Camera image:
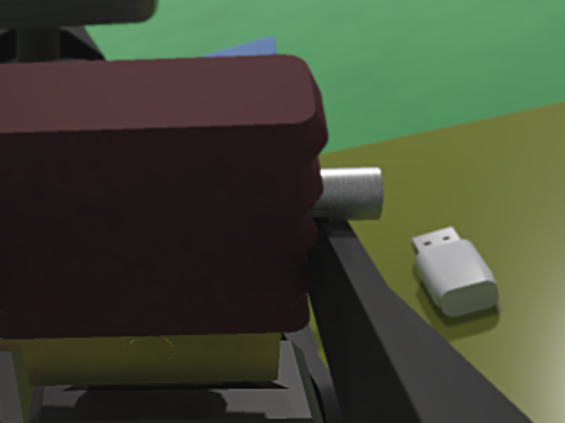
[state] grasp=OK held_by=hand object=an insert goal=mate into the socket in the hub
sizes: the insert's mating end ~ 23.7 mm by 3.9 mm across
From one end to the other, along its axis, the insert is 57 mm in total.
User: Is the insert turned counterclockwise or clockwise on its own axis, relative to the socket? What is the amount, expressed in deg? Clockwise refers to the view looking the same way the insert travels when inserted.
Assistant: Clockwise, 2°
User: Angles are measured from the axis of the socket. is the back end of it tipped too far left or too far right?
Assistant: left
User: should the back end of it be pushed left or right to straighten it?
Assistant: right
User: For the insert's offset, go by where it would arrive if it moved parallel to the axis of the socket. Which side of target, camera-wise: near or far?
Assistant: Near.
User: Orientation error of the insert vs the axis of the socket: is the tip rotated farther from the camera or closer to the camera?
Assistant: Farther
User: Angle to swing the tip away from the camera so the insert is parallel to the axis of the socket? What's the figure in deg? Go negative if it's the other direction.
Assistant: -21
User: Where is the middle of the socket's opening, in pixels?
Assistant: [174, 375]
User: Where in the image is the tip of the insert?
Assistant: [155, 377]
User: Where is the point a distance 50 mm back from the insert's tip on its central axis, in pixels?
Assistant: [137, 139]
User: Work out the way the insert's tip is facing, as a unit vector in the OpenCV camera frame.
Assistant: [0.05, 0.69, 0.72]
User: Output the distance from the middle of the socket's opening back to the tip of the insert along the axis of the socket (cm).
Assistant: 0.12 cm
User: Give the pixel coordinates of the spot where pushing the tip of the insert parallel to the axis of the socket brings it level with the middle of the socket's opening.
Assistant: [155, 383]
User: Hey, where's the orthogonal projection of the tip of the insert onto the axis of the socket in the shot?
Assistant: [174, 369]
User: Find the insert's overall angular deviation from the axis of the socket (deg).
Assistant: 22°
